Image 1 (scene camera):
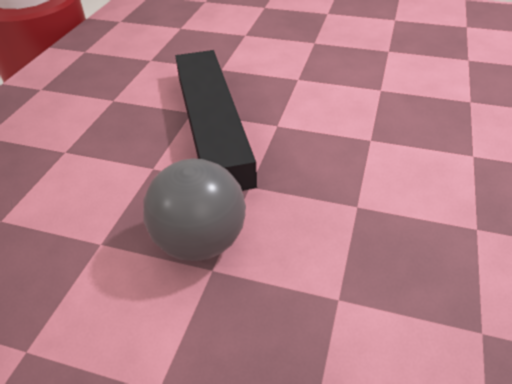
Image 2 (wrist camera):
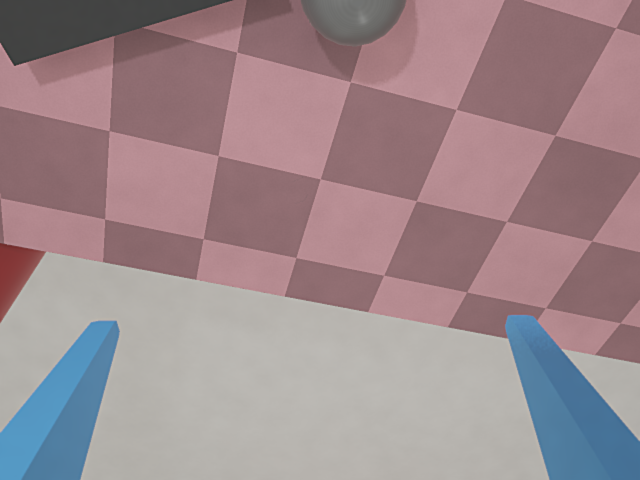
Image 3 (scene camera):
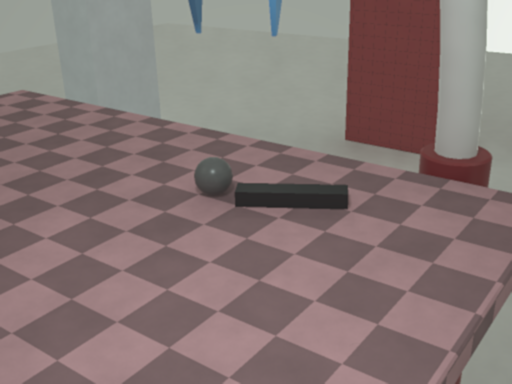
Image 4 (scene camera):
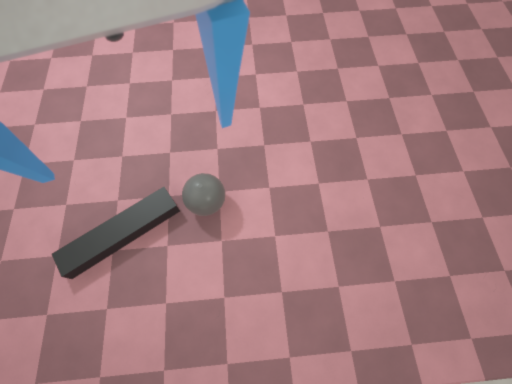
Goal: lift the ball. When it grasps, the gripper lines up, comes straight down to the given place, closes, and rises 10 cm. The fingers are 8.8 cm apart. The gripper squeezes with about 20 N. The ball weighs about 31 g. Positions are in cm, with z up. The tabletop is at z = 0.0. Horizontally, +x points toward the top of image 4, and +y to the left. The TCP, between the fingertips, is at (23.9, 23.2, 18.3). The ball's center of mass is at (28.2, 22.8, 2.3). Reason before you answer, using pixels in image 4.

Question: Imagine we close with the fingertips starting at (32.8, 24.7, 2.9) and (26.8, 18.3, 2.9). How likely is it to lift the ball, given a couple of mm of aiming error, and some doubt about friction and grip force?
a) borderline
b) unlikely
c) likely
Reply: Open fingertips: (189, 154) and (245, 205)
Their height above the table: 2.9 cm
Way in: clear.
The fingers overlap it by 0.8 cm from their tips.
They meet a corner or a slope.
That's too steep for friction to hold.
Answer: b
